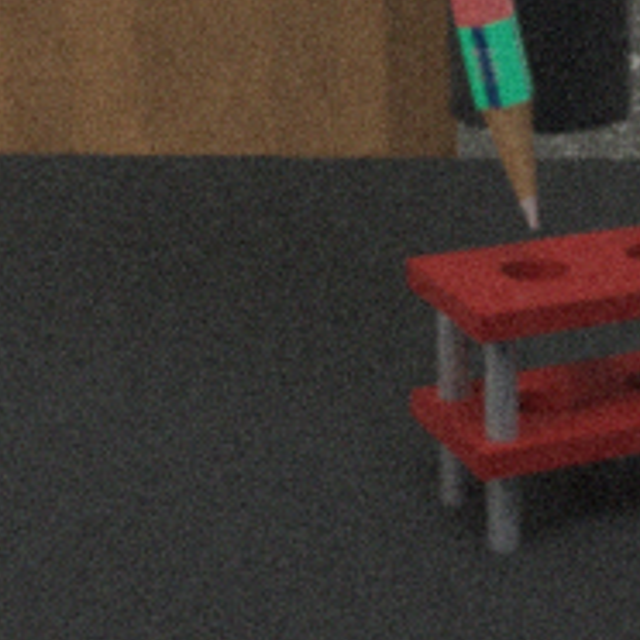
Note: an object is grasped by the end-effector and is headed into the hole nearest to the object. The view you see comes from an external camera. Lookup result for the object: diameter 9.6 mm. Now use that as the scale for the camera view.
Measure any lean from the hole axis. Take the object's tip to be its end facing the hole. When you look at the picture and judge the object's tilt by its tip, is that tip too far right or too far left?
The tip is too far right.
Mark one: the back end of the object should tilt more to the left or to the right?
right
